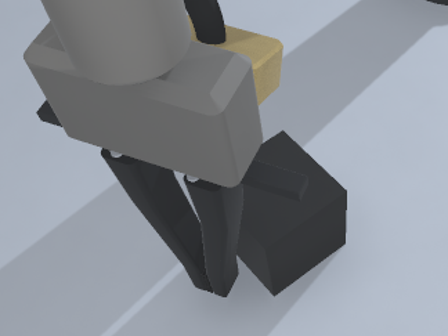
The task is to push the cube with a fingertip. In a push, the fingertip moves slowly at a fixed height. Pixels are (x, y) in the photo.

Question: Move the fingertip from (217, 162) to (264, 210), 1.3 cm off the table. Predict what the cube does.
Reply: It slides along with almost no turn.
